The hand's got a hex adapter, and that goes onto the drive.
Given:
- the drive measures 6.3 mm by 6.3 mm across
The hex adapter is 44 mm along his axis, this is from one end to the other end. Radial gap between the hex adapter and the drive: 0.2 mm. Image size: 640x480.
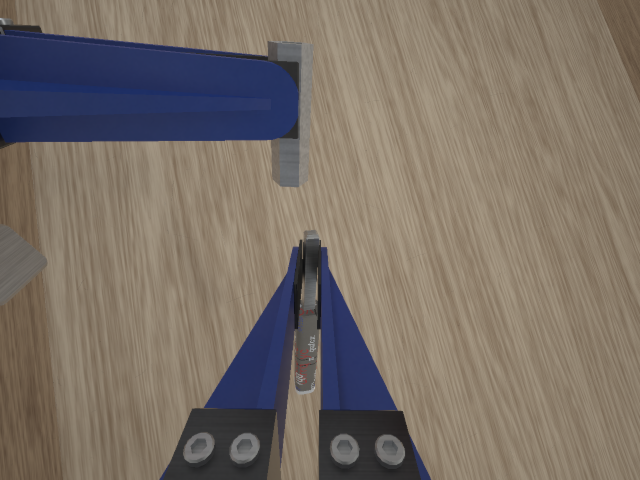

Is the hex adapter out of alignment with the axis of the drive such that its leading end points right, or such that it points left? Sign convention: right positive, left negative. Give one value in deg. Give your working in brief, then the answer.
Leading end at x=290, y=180
30 mm back along its center line: x=290, y=94
If it were straight, that would be at x=290, y=94
The difference has a component of 0.4 px right
At about 3.12 px/mm, that's 0.4 / 3.12 = 0.1 mm
Its rear end leans asin(0.1 / 30) = 0° that way
Answer: 0
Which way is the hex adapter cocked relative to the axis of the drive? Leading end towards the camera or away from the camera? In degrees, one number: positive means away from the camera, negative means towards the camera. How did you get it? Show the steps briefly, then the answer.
If it were straight, the hex adapter would be seen about 66° from end-on
It's seen about 65° from end-on
Its rear end leans 66 - 65 = 1° towards the camera, so its leading end points away from the camera
Answer: 1
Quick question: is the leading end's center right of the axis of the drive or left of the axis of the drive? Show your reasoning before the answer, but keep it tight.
Leading end at x=290, y=180, drive at x=311, y=232
Gap along the axis ≈ 27.4 mm
Pushed straight on, it lands at x=290, y=239
Its miss has a component of 21.2 px left
Scale that way ≈ 2.27 px/mm
Offset = 21.2 / 2.27 = 9.3 mm
Answer: Left
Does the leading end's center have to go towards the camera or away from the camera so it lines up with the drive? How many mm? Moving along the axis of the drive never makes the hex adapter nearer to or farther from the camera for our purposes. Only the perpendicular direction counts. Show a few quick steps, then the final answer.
Leading end at x=290, y=180, drive at x=311, y=232
Gap along the axis ≈ 27.4 mm
Pushed straight on, it lands at x=290, y=239
Its miss has a component of 7.7 px towards the camera
Scale that way ≈ 1.27 px/mm
Offset = 7.7 / 1.27 = 6.1 mm
Answer: 6.1 mm away
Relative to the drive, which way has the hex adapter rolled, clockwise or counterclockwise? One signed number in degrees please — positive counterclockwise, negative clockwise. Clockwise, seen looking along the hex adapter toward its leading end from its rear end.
-11
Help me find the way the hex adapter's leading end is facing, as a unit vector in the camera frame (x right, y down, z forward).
[-0.06, 0.81, 0.58]
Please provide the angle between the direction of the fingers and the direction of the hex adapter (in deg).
91
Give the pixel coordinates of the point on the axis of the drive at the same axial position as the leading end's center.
x=314, y=175
